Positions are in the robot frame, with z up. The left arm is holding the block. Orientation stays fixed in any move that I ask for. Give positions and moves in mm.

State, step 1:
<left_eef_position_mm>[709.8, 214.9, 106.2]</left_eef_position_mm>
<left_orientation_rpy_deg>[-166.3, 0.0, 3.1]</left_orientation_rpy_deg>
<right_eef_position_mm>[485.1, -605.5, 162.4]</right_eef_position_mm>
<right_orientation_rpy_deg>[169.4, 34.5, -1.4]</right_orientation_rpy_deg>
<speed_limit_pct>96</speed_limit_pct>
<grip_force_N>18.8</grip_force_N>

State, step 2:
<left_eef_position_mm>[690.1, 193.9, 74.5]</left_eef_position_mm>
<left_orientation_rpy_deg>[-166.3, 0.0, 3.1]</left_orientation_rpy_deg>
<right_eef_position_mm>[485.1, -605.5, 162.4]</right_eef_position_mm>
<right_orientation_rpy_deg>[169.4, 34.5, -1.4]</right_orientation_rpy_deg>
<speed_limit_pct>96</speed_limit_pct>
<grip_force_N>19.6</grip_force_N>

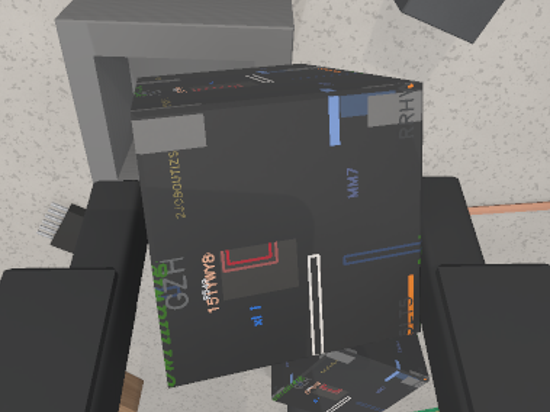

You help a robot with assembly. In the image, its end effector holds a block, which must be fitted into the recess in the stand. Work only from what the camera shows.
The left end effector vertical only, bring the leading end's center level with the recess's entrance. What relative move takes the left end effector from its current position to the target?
[0.0, 0.0, -20.7]
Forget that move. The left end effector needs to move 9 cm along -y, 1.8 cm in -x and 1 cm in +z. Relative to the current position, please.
[-18.0, -90.0, 10.0]
